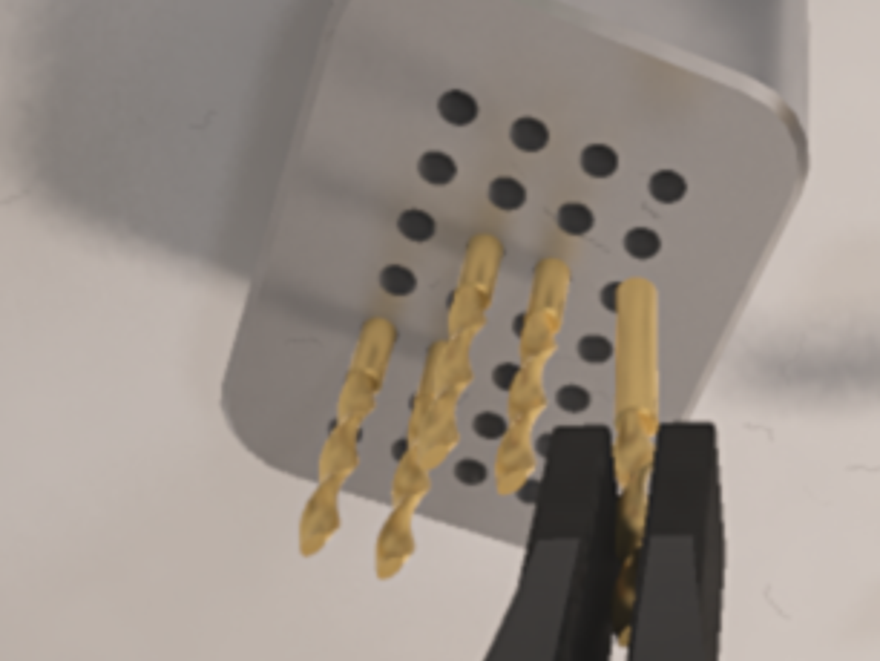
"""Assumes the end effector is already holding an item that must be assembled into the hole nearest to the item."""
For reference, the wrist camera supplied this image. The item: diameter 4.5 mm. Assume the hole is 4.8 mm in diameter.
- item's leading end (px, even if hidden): [636, 292]
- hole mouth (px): [667, 186]
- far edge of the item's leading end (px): [635, 305]
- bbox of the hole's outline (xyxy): [647, 169, 687, 203]
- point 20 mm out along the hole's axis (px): [657, 276]
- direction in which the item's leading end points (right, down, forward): [-0.07, -0.64, 0.76]
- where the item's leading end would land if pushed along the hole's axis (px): [649, 189]
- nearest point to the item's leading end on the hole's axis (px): [655, 289]
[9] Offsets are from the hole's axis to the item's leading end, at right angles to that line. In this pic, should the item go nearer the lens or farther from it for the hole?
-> Nearer
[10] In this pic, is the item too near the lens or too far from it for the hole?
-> Too far
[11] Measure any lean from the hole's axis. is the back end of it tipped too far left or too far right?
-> right
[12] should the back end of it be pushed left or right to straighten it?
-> left
